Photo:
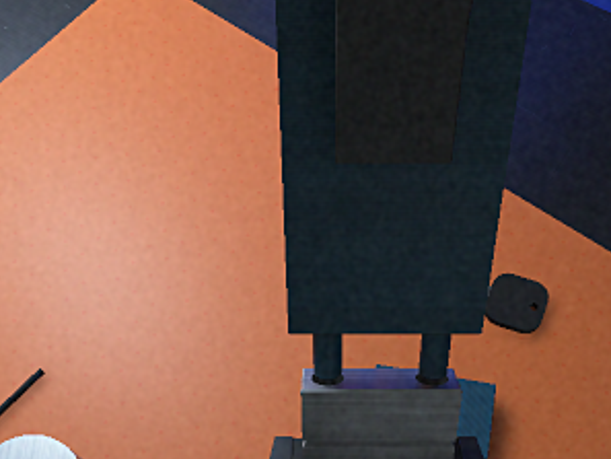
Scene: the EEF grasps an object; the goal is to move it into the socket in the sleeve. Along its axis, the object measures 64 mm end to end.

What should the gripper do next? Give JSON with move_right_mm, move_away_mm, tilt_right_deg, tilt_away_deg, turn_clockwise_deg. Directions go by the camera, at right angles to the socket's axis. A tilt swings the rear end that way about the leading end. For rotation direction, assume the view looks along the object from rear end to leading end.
{"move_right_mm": 0.0, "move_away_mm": 0.0, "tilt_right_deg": 0, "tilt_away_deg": 0, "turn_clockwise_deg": 0}
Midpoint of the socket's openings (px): x=379, y=378
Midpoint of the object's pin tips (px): x=380, y=374
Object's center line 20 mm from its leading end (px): x=385, y=271
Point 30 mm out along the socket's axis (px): x=388, y=215

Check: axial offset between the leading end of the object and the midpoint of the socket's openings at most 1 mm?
Yes
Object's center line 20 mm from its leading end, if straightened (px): x=385, y=271
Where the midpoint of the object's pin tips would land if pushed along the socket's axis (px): x=379, y=378
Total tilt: 0 degrees
